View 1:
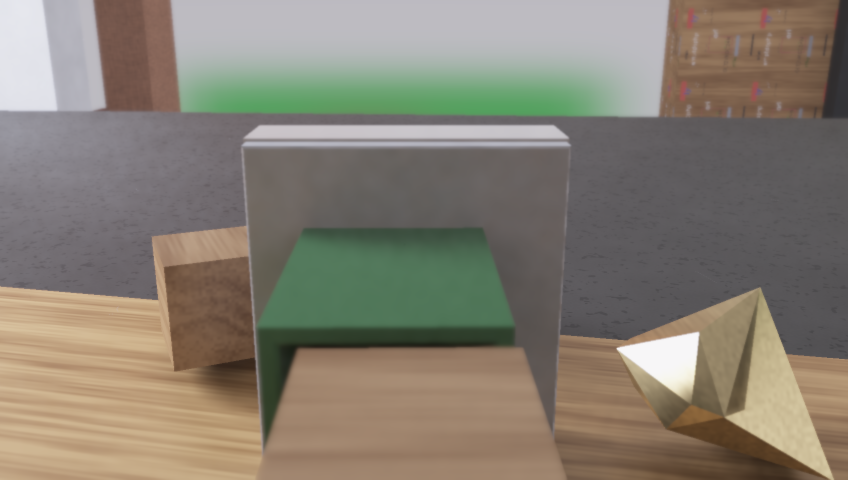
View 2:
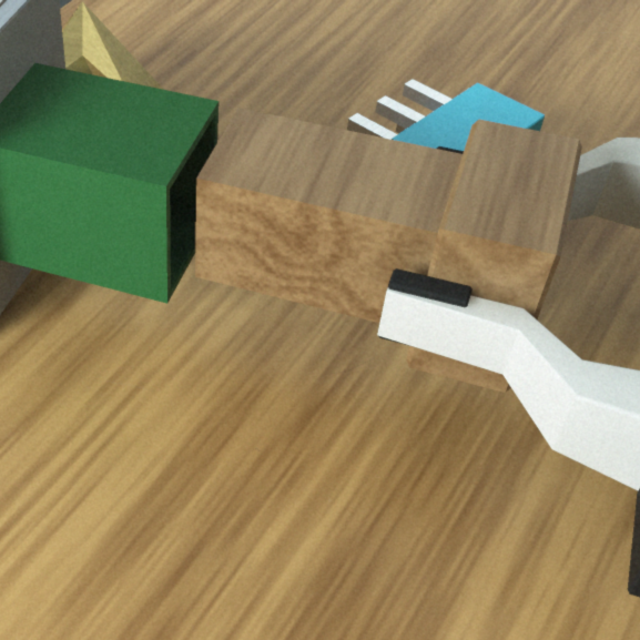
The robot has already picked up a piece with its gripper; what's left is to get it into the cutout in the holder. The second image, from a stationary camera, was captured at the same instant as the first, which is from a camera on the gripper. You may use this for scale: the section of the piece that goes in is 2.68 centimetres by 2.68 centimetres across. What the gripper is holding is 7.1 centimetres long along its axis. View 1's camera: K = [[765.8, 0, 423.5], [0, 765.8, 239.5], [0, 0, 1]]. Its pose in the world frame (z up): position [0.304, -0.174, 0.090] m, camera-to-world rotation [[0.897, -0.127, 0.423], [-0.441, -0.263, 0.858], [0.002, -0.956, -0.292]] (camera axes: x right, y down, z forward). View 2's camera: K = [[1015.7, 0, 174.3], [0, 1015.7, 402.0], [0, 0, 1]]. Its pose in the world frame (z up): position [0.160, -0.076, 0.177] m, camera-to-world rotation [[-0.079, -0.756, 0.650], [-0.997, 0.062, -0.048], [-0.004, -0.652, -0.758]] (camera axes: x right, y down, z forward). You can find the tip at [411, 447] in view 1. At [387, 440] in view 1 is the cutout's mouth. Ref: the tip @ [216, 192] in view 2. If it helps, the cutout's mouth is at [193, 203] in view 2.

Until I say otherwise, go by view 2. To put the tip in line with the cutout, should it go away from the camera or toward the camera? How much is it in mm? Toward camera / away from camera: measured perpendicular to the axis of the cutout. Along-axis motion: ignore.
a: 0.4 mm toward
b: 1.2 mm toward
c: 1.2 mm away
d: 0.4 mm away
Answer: b
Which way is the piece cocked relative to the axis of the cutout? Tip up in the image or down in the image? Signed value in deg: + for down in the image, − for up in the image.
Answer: 0
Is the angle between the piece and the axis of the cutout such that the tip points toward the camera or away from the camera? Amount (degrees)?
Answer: 0°
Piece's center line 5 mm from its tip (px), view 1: [411, 470]
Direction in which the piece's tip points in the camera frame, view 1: [-0.02, -0.29, 0.96]
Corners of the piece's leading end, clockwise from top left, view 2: [238, 107], [233, 205], [195, 276], [196, 178]
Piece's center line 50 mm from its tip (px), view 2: [442, 244]
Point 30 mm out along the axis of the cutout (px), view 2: [324, 234]
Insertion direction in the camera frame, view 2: [-0.94, -0.27, 0.23]
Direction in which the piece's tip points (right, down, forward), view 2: [-0.94, -0.26, 0.23]
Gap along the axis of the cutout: 4.4 mm
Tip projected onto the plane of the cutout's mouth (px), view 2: [197, 188]
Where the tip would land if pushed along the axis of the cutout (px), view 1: [411, 428]
